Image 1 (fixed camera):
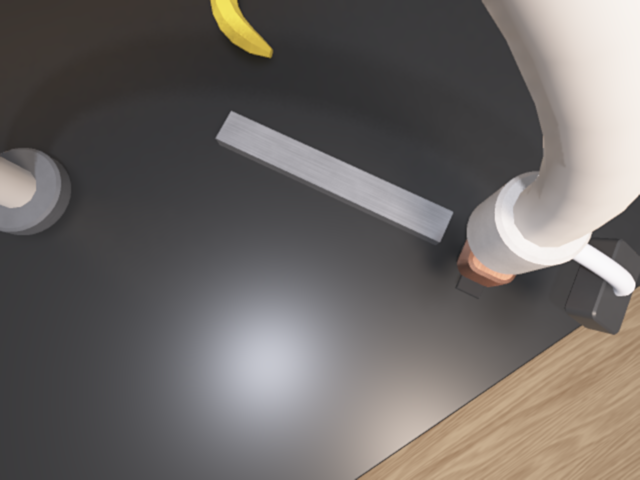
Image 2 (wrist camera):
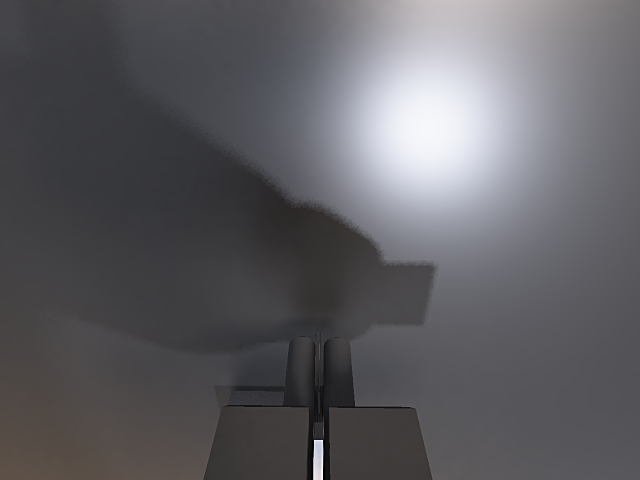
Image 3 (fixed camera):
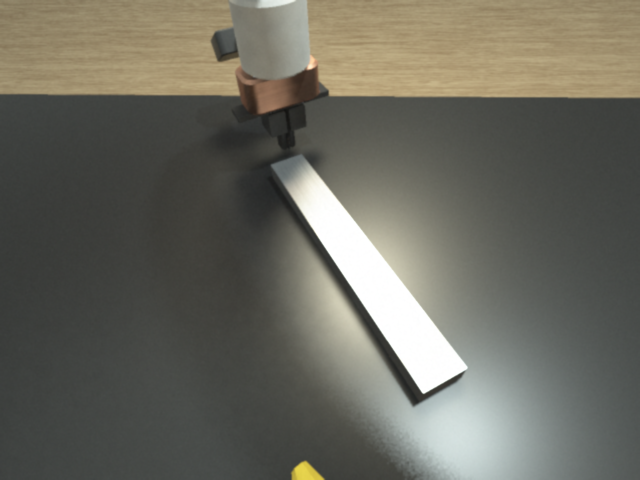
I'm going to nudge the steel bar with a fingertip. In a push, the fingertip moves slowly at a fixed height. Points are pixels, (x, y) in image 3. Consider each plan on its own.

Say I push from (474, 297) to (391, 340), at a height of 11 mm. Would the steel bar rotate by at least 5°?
Yes.

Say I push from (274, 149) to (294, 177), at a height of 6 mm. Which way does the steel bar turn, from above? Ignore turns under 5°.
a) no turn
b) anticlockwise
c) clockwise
a

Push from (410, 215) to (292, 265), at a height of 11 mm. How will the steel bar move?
It slides, and turns counterclockwise by about 25° (seen from above).

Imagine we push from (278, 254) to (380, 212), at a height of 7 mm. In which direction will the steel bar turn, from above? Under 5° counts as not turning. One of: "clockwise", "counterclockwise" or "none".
clockwise

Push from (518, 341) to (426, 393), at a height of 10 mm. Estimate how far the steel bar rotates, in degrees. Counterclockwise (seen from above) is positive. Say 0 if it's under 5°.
-12

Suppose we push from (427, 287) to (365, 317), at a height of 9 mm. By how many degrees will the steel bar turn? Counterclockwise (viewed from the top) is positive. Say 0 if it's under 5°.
-18

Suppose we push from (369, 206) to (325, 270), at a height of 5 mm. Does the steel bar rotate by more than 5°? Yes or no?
Yes

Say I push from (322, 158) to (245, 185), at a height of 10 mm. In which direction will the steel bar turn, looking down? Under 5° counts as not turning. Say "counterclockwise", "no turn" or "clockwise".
counterclockwise

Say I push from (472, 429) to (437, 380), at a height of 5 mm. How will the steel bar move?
It slides along with almost no turn.

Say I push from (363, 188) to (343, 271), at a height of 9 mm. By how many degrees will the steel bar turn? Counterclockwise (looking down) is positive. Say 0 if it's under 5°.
0
